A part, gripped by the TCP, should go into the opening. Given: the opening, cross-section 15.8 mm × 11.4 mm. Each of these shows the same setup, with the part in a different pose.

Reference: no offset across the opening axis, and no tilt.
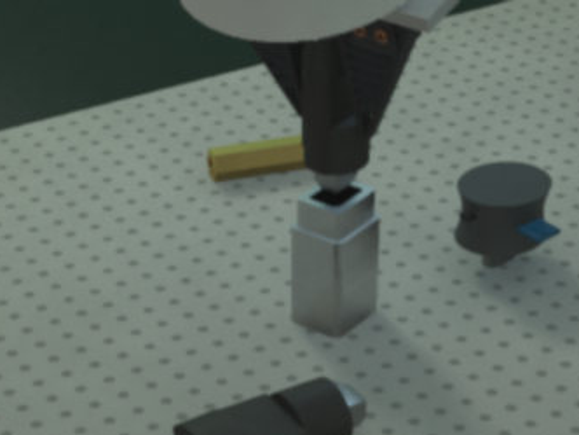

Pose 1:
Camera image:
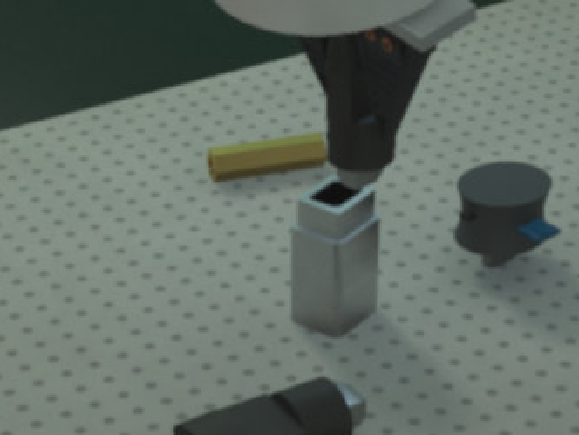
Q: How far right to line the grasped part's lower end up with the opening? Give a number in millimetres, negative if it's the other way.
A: -7.9
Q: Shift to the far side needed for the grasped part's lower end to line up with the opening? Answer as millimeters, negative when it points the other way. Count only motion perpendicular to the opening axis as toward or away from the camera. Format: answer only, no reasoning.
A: 11.2
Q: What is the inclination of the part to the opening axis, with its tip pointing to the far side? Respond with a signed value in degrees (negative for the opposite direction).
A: -1
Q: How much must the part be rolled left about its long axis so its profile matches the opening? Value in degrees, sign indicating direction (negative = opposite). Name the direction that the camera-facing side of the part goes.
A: -5
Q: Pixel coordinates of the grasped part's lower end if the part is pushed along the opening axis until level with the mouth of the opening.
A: (358, 210)

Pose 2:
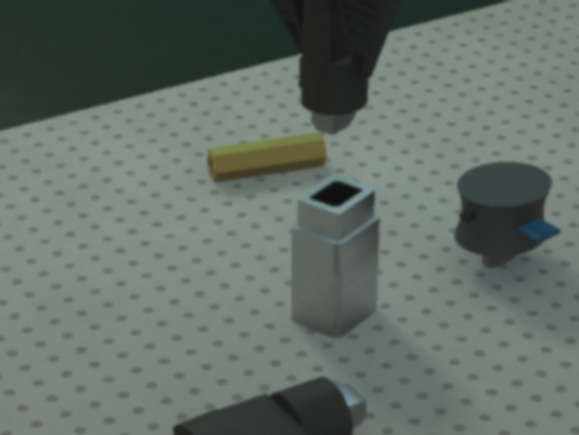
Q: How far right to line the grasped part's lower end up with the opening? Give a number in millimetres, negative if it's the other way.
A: 1.6
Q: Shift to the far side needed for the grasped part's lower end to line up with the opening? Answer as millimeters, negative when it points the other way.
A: 2.2
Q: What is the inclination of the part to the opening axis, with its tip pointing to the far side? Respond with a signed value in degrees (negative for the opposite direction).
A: -3
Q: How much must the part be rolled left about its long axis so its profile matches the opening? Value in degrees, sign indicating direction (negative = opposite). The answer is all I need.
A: 2
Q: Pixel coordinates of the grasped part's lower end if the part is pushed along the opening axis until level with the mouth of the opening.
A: (331, 196)

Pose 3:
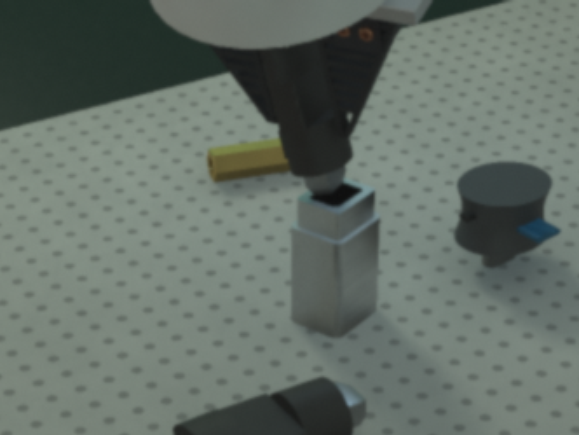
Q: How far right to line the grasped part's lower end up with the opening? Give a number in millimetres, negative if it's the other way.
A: 2.8
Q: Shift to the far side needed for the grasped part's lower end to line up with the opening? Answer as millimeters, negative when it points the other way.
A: -2.1
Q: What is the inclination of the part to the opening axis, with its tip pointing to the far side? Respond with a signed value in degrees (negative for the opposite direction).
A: -6
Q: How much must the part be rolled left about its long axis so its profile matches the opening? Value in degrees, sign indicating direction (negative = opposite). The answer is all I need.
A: 9
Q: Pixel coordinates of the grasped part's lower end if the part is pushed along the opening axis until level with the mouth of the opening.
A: (328, 190)
